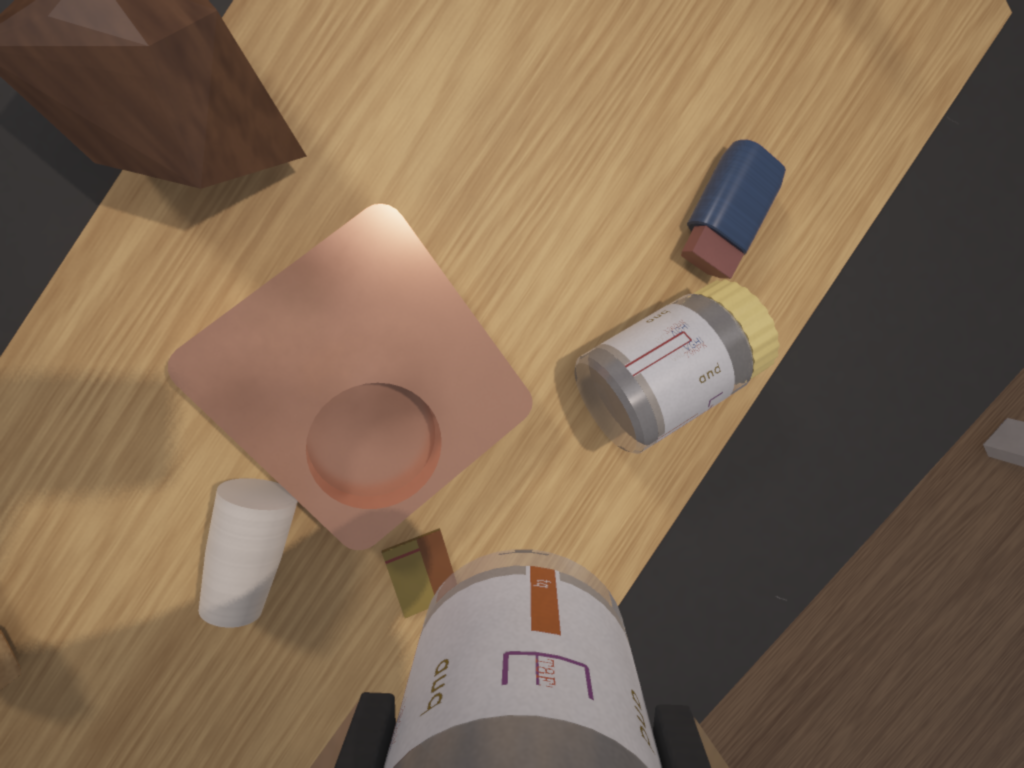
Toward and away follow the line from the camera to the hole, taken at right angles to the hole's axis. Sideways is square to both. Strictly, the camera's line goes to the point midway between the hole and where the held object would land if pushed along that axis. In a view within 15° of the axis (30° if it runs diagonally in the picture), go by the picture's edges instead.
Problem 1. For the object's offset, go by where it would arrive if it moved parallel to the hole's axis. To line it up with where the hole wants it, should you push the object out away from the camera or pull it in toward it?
Pull in

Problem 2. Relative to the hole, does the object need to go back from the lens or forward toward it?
Forward toward the lens, 22.6 mm.

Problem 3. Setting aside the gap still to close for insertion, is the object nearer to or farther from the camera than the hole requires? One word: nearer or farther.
farther

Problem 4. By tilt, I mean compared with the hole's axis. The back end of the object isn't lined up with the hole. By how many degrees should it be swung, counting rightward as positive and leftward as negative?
+20°

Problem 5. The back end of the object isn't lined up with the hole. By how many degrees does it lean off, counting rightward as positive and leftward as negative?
-20°

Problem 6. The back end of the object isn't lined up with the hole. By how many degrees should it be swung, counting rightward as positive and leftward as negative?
+20°

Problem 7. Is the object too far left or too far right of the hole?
right

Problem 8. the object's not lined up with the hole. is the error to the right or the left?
to the right

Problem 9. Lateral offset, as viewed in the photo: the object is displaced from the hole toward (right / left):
Right
